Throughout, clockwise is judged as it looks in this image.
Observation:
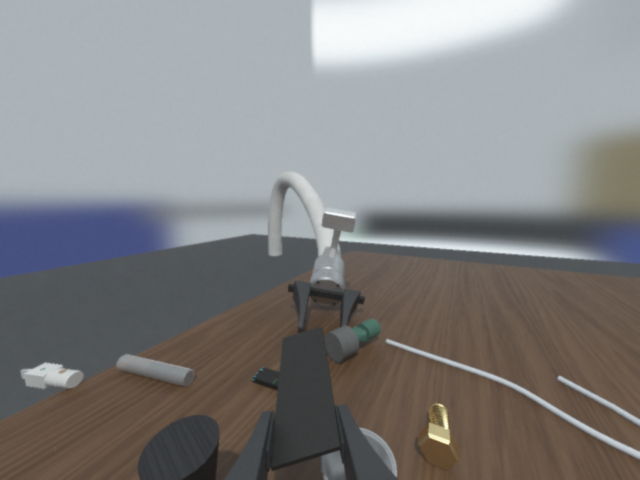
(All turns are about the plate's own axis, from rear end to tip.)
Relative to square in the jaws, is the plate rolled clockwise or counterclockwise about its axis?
Counterclockwise

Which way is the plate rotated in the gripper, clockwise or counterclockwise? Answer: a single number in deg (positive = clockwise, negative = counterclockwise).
-15
